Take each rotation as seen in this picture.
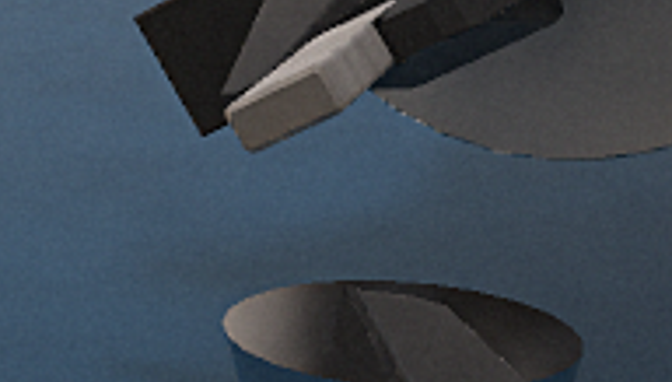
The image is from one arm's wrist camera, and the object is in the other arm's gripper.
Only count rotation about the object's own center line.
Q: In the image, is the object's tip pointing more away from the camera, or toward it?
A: Toward
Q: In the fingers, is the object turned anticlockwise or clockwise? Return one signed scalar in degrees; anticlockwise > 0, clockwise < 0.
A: 0.0
